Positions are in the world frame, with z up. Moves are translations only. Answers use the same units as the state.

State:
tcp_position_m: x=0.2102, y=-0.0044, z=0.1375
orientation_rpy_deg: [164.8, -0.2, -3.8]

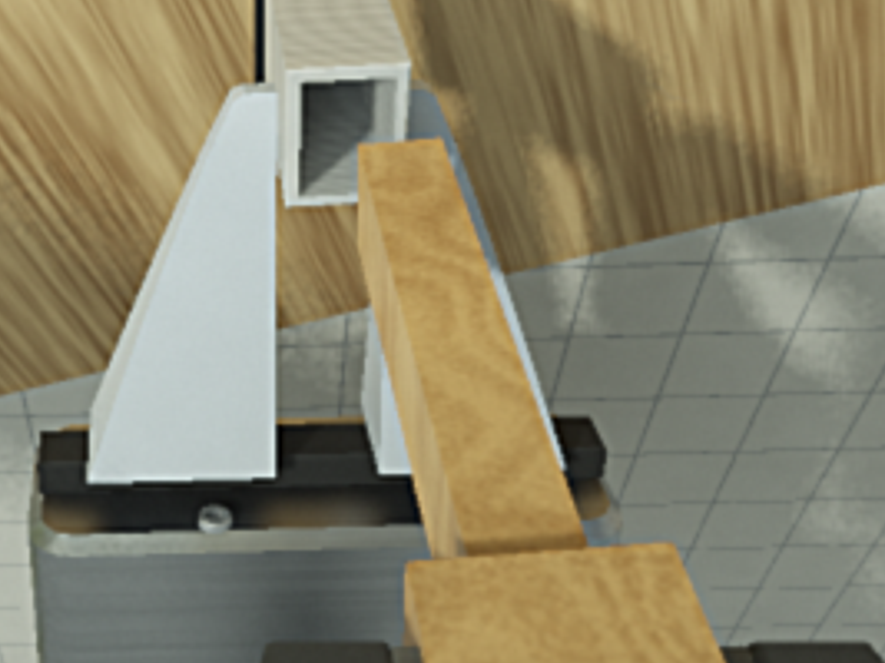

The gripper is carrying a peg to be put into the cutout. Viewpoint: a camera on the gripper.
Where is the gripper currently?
x=0.2102, y=-0.0044, z=0.1375
